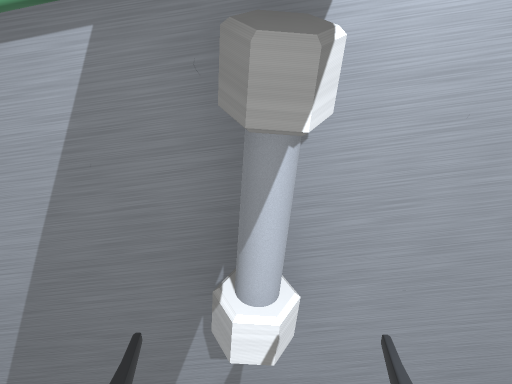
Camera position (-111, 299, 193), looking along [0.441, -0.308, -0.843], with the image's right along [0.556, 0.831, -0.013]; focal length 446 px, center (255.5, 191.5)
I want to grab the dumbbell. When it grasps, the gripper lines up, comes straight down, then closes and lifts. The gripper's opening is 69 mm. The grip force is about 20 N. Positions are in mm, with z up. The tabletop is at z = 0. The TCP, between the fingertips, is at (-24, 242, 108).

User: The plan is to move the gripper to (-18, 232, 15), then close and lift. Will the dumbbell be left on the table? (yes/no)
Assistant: no
